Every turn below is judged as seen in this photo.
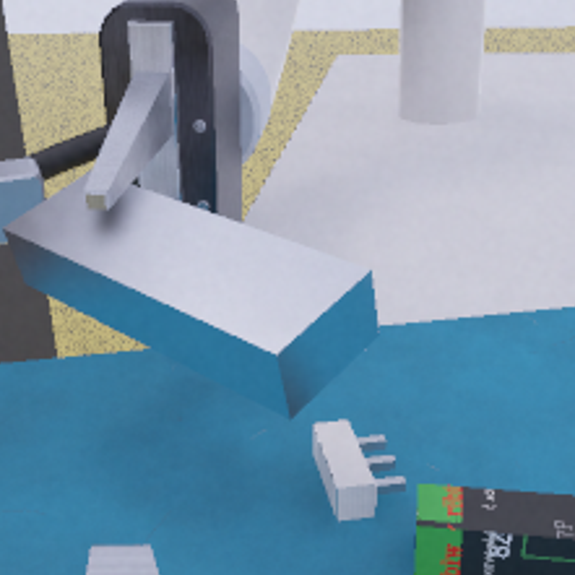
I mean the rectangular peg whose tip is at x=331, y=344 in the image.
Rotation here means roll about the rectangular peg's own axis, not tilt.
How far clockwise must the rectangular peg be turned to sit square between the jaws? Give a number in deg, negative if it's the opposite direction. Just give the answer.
14
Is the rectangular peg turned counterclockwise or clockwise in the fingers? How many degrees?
counterclockwise, 14 deg
